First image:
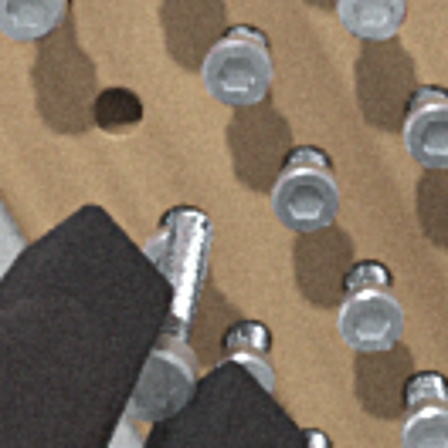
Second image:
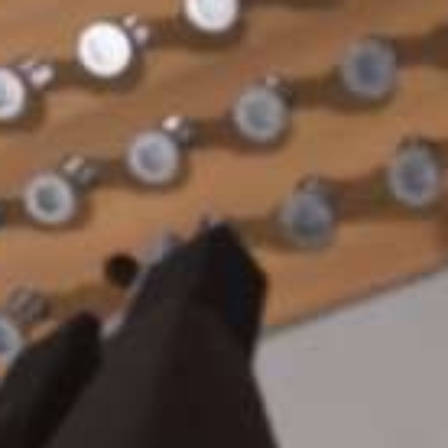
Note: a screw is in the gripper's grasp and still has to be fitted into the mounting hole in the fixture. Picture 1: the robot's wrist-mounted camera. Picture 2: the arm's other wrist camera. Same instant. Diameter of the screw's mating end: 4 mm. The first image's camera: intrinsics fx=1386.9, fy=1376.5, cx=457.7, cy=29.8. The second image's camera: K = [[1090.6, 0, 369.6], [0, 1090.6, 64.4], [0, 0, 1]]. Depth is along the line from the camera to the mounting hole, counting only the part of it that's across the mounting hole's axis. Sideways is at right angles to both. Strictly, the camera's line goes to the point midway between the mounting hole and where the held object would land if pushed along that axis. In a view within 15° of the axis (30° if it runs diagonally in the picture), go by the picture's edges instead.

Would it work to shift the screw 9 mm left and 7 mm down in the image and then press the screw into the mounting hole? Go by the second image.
Not yet. Swing the screw's rear end 7 degrees left, pivoting on its tip. Then make that move, and guide it straight in.
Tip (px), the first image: (192, 230)
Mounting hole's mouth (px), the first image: (117, 113)
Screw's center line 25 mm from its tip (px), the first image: (152, 384)
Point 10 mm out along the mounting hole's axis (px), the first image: (100, 141)
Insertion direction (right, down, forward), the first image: [-0.09, -0.20, 0.98]
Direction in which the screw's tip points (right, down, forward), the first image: [-0.07, -0.31, 0.95]
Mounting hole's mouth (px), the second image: (122, 272)
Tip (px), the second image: (168, 246)
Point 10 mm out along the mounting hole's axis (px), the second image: (97, 303)
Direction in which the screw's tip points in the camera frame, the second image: [-0.05, -0.20, 0.98]
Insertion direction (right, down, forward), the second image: [0.07, -0.17, 0.98]
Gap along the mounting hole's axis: 11 mm
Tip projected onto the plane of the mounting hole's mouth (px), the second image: (189, 217)
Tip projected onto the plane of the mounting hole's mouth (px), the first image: (202, 193)

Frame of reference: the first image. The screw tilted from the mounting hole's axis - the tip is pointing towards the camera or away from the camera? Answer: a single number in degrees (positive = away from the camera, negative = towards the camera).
-7

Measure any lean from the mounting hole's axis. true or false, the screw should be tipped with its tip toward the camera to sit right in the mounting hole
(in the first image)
false
